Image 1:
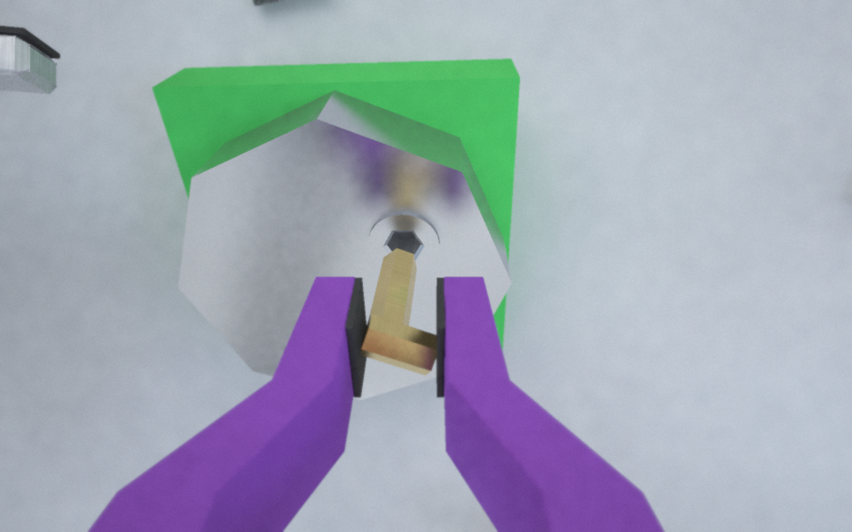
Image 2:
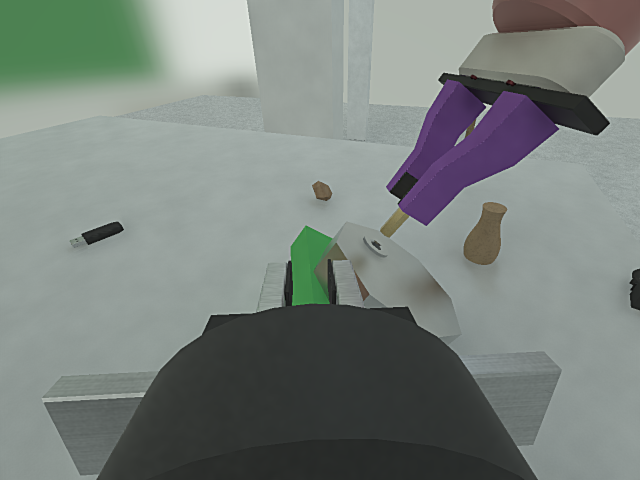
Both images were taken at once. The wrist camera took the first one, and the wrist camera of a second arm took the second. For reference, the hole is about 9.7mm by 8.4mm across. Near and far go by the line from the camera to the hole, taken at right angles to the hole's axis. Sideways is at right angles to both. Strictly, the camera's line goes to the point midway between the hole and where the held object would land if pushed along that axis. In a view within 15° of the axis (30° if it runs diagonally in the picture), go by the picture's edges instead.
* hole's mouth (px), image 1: (403,246)
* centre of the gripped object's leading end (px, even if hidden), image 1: (400,261)
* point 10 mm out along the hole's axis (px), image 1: (401,266)
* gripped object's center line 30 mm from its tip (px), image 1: (386,337)
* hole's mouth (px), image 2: (376,244)
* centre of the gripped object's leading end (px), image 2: (384,233)
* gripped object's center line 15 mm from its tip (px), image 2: (399,217)
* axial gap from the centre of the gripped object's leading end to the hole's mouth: 10 mm
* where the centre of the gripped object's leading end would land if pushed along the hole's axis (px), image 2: (375,244)
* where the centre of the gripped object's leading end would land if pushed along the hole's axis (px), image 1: (403,242)

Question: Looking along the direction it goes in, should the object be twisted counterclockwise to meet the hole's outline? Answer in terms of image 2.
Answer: Yes.

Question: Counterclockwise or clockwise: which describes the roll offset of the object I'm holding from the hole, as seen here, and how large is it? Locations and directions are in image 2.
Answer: Clockwise, 23°.

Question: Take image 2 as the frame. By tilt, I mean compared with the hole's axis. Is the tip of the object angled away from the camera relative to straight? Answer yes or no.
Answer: yes

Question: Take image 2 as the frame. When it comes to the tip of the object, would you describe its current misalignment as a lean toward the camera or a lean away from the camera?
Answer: Away

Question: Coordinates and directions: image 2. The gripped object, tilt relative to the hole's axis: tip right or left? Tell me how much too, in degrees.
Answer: left, 1 degree

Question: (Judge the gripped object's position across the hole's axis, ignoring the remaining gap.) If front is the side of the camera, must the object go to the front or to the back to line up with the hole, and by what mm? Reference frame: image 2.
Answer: To the back, 1 mm.
